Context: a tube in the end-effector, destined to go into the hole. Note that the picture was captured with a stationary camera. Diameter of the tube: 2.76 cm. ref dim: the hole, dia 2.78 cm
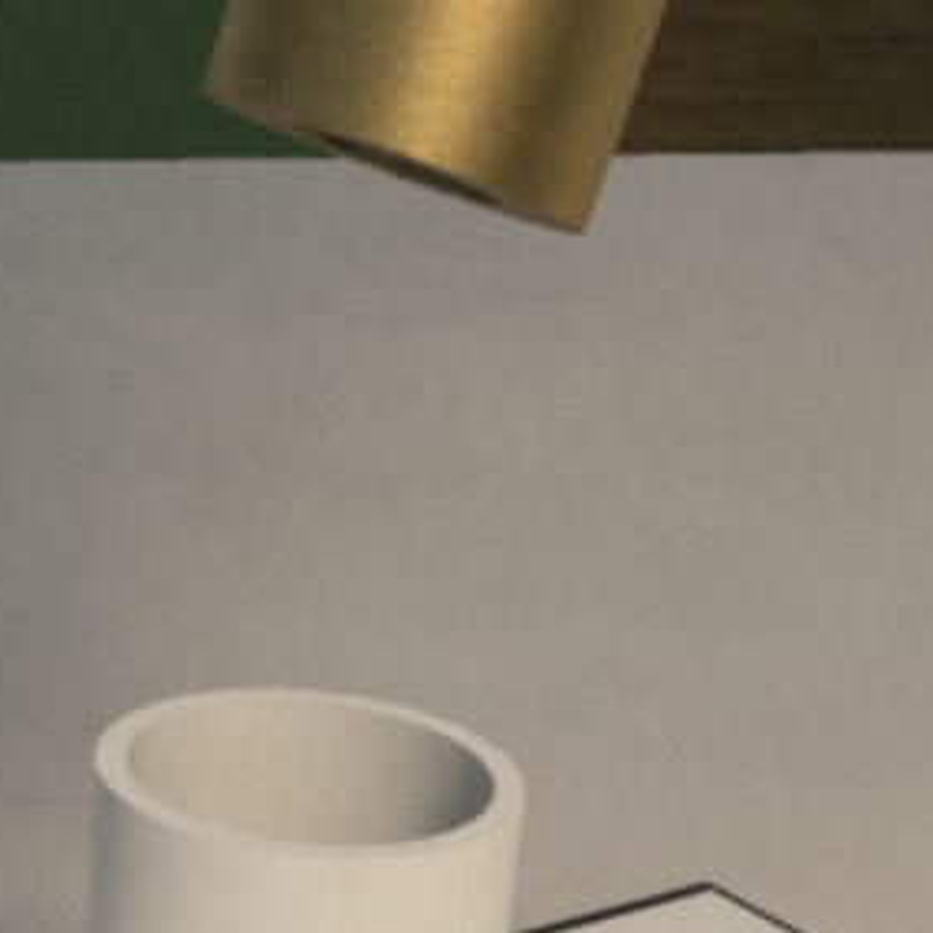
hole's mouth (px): (311, 769)
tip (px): (394, 163)
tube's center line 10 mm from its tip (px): (443, 16)
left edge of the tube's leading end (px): (200, 91)
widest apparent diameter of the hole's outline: 370 px
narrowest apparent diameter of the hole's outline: 142 px
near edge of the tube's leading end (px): (409, 155)
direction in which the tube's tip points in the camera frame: [-0.33, 0.92, 0.22]
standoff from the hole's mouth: 45 mm
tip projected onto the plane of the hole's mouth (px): (335, 783)
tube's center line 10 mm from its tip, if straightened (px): (408, 9)
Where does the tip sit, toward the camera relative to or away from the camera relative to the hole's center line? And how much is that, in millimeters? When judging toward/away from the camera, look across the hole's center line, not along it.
toward, 2 mm
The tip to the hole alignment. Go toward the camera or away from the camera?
away
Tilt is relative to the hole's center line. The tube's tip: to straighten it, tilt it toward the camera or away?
Away, by 15.7°.
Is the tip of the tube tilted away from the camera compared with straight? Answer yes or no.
no
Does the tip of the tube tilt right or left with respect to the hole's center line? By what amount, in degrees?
left, 13.6 degrees
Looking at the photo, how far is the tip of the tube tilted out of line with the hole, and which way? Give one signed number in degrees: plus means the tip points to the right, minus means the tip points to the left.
-13.6°
